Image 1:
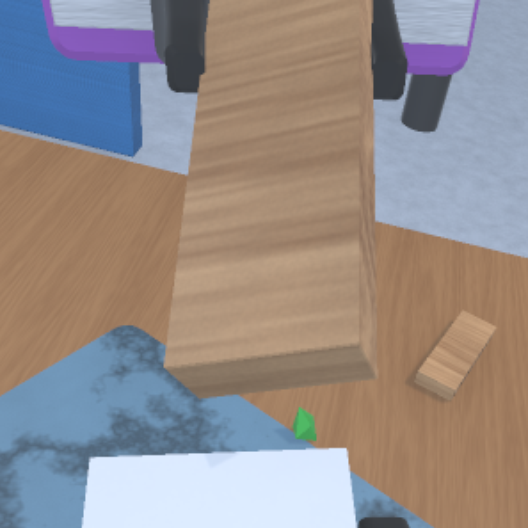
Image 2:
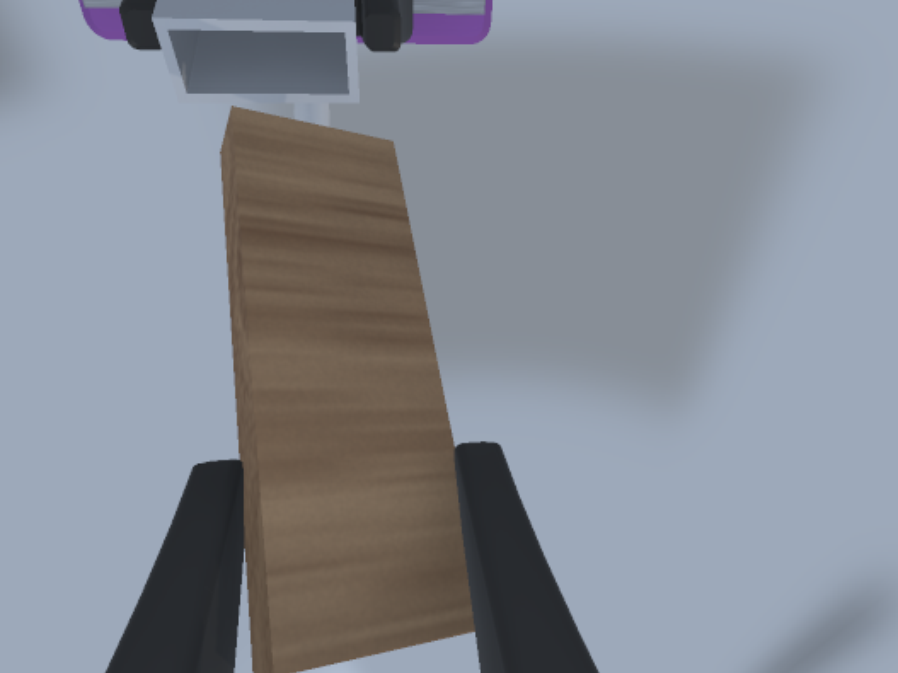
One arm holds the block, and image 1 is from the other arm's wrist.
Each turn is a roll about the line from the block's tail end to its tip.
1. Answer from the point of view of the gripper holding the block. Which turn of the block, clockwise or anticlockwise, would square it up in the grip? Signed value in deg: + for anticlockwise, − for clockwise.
22

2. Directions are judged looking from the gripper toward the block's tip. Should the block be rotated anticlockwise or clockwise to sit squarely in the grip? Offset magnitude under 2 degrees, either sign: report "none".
anticlockwise
